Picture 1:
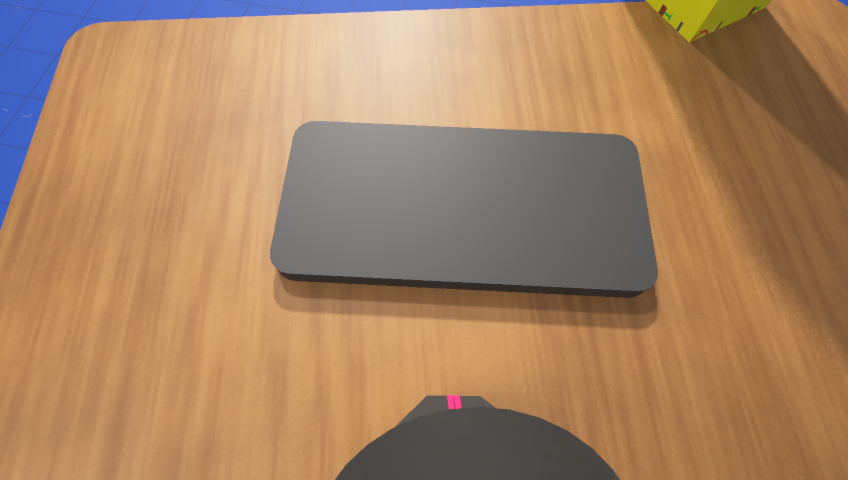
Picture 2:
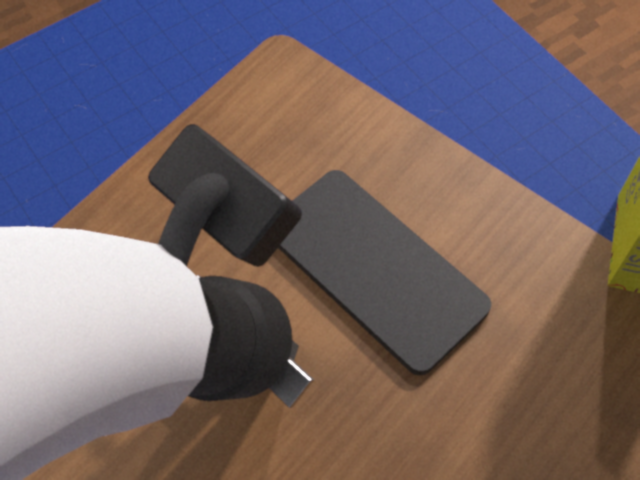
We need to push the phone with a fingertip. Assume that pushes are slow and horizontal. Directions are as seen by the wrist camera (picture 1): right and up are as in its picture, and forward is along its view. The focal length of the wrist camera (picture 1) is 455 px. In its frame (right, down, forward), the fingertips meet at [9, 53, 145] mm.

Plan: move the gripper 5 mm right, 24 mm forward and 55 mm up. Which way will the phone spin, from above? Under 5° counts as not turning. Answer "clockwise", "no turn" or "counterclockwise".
no turn

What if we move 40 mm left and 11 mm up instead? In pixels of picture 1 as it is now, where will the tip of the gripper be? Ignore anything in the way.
[327, 373]
